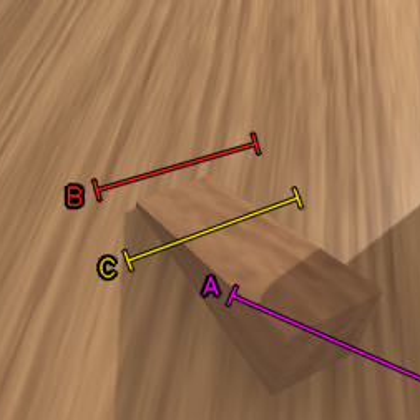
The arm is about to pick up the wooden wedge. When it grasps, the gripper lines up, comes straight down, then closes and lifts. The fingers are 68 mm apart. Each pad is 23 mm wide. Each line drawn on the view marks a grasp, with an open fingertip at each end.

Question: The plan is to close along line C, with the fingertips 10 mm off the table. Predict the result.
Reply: It's held firmly, and lifts cleanly.
